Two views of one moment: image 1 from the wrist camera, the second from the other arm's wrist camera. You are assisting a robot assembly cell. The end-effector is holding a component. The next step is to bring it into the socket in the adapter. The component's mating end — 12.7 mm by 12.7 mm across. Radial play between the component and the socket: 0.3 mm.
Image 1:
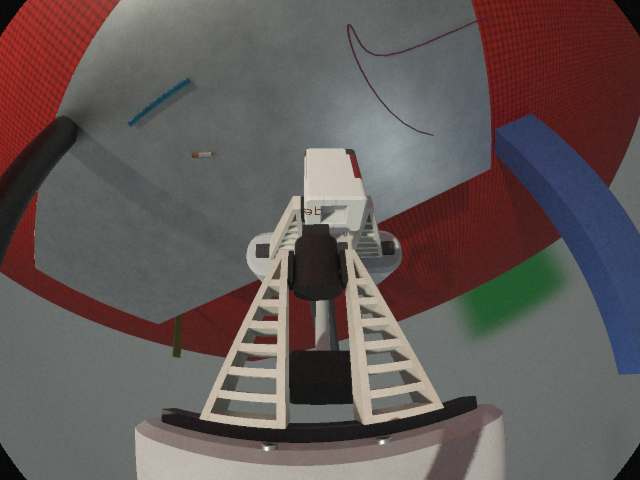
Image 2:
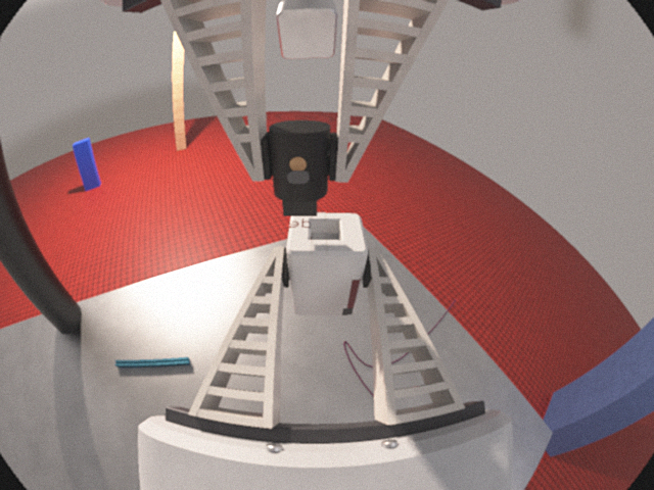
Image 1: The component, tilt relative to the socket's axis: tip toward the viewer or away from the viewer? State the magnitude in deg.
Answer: 0°
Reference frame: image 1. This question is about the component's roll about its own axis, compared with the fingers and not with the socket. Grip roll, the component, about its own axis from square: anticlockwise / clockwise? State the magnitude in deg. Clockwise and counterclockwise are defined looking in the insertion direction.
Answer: Anticlockwise, 1°
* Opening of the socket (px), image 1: (333, 215)
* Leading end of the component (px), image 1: (315, 232)
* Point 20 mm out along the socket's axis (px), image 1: (337, 246)
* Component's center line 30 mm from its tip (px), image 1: (317, 287)
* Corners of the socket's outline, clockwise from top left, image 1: (321, 206), (347, 206), (345, 223), (321, 223)
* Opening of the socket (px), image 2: (325, 228)
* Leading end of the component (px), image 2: (301, 207)
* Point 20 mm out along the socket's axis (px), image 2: (327, 187)
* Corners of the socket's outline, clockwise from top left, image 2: (310, 219), (339, 219), (342, 239), (309, 238)
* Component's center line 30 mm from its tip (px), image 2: (299, 133)
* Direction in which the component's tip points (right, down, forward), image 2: [-0.04, 0.73, 0.68]
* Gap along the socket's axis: 10.8 mm
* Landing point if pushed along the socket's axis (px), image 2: (301, 228)
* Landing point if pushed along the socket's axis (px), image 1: (315, 215)
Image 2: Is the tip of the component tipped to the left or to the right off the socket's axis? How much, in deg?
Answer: 0°
